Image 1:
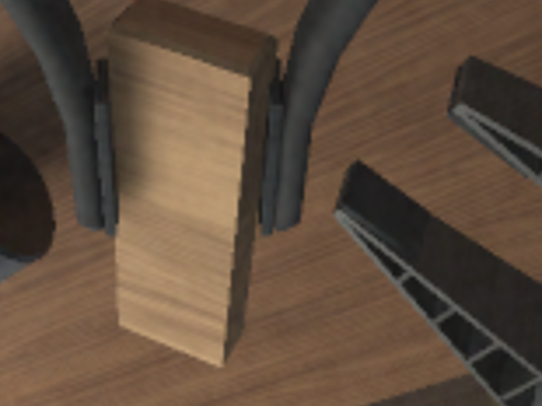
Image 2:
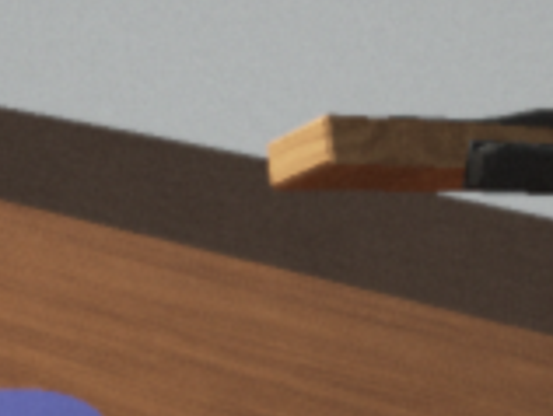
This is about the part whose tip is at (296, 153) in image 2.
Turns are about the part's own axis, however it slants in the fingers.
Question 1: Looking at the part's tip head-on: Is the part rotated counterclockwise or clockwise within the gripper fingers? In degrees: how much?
26° counterclockwise
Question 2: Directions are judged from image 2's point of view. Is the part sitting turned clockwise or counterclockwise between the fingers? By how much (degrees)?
26° counterclockwise
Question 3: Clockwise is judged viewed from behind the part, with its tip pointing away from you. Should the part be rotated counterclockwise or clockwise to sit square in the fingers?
counterclockwise
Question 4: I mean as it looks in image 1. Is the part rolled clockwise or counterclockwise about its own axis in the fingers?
clockwise
